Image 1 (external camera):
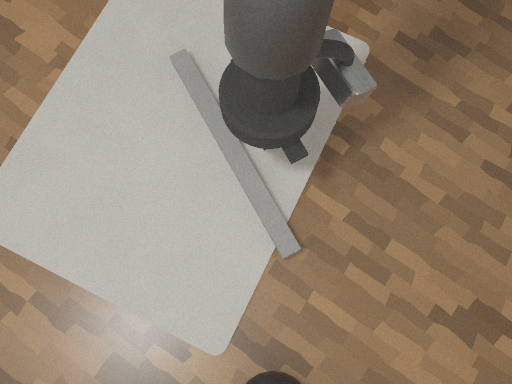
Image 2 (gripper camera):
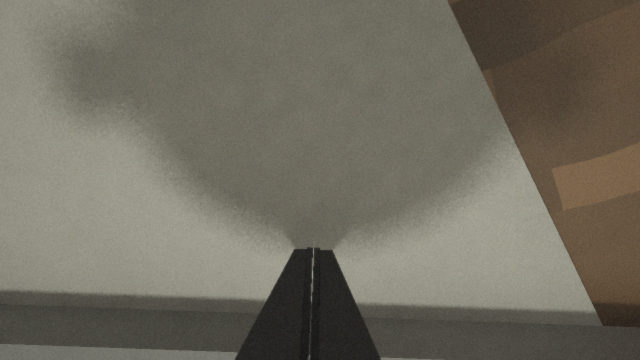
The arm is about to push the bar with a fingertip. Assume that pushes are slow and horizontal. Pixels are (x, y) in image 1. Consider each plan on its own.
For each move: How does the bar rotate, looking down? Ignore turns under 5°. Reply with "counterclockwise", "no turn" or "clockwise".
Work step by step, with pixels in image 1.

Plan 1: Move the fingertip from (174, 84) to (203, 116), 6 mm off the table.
Center of mass: (232, 149)
Looking along the push, its line passes 1 mm left of the center of mass.
That leaves almost no lever to turn it.
Answer: no turn

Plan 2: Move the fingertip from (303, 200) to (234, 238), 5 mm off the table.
Center of mass: (232, 149)
Looking along the push, its line passes 83 mm left of the center of mass.
Pushing on the left turns it clockwise.
Answer: clockwise

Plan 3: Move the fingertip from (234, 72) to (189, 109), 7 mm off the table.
Center of mass: (232, 149)
Looking along the push, its line passes 65 mm right of the center of mass.
Pushing on the right turns it counterclockwise.
Answer: counterclockwise

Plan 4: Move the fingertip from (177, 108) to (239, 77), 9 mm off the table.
Center of mass: (232, 149)
Looking along the push, its line passes 68 mm left of the center of mass.
Pushing on the left turns it clockwise.
Answer: clockwise

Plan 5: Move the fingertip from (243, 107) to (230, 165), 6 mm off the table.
Center of mass: (232, 149)
Looking along the push, its line passes 2 mm left of the center of mass.
That leaves almost no lever to turn it.
Answer: no turn
